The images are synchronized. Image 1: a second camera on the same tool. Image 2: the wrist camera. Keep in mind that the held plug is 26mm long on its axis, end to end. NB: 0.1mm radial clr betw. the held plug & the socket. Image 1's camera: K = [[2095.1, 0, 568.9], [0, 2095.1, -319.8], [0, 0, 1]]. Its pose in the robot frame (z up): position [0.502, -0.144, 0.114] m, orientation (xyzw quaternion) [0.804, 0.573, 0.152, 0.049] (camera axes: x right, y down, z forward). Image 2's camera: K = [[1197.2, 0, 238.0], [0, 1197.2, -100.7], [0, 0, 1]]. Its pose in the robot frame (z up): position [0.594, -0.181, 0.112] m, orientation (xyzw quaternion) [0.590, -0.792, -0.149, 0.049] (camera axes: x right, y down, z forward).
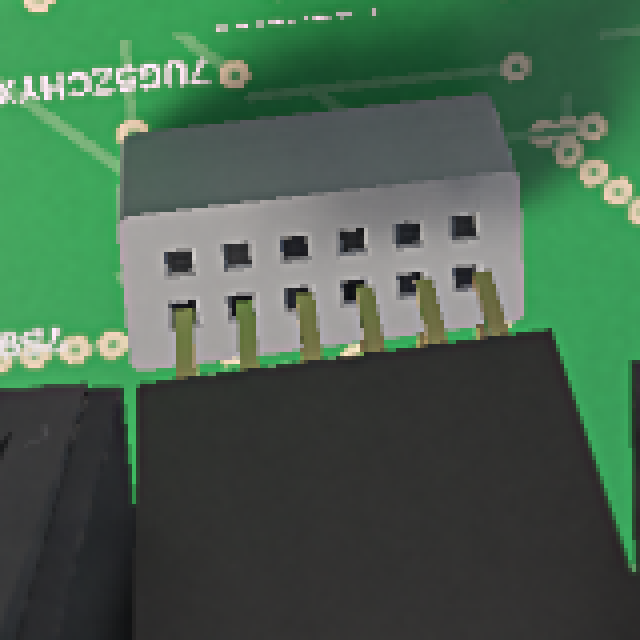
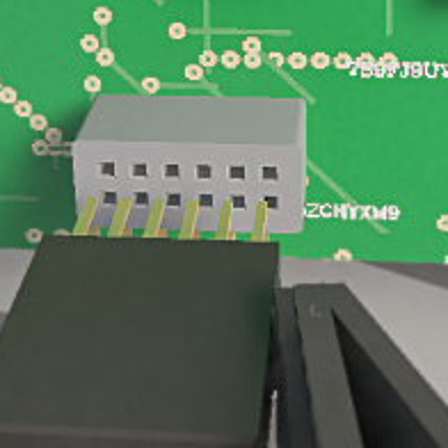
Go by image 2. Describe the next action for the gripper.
It's lined up and straight, so push it straight in.
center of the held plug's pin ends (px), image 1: (337, 324)
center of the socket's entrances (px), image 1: (326, 270)
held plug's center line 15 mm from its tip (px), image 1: (371, 549)
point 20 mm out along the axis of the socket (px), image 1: (370, 561)
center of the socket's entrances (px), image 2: (187, 186)
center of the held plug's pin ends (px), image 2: (177, 218)
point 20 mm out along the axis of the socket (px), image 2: (142, 355)
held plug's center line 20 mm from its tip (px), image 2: (127, 407)
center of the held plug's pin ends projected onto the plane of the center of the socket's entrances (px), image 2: (185, 187)
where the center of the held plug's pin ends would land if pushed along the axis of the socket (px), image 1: (328, 269)
